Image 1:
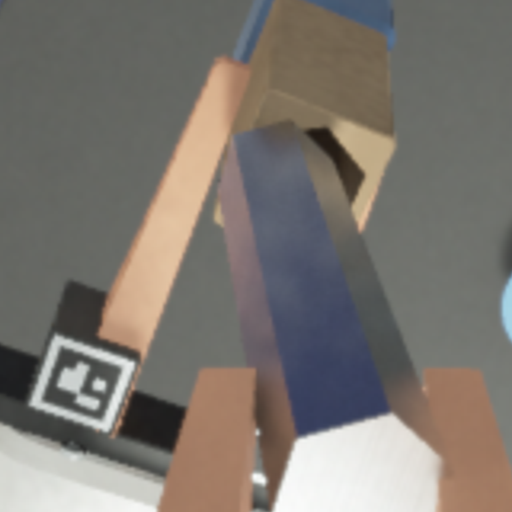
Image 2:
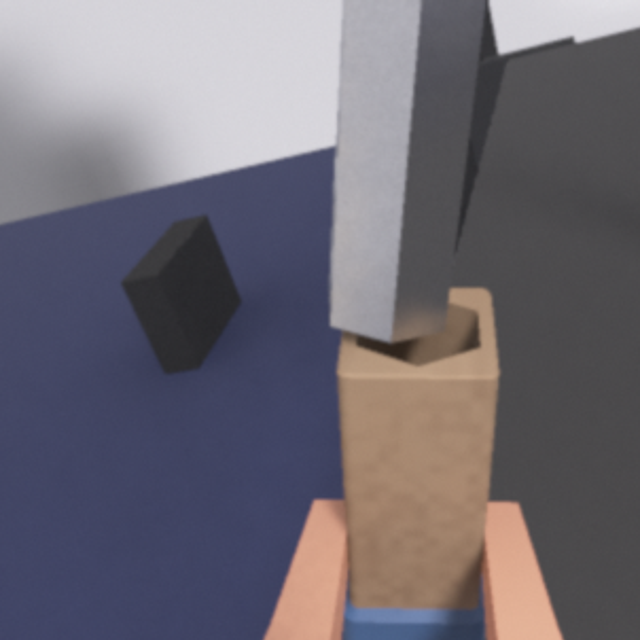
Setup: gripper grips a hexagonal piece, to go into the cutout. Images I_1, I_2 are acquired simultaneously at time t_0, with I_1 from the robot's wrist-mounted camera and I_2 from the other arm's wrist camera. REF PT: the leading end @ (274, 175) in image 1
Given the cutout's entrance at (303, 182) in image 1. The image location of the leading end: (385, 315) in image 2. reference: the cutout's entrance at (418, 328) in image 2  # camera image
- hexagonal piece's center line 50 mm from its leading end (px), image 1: (312, 312)
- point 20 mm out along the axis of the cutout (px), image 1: (299, 242)
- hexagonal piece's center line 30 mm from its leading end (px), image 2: (405, 81)
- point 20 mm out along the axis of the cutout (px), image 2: (420, 188)
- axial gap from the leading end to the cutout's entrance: 2 mm
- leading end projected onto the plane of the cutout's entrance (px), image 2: (385, 326)
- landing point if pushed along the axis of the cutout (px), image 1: (275, 170)
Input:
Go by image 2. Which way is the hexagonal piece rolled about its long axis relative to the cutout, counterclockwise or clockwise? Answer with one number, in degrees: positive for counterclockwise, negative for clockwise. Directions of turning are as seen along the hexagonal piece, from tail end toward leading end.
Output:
6
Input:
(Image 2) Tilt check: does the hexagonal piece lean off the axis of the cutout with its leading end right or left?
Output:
left
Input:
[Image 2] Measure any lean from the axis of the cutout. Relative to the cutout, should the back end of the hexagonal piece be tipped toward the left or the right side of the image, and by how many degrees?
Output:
Toward the left side, 5 degrees
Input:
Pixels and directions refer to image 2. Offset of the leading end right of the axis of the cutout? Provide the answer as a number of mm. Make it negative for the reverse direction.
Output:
-5
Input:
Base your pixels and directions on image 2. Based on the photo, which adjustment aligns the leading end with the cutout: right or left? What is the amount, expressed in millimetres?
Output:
right, 5 mm
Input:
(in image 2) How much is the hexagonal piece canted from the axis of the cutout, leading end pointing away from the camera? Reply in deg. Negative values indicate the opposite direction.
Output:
-8
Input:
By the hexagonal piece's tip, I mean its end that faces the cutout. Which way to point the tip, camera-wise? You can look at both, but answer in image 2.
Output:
Away from the camera.
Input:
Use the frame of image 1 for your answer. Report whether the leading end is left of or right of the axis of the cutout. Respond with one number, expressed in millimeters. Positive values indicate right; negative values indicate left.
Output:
-4
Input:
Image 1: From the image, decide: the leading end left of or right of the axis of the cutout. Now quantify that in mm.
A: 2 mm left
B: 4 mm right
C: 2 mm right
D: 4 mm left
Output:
D
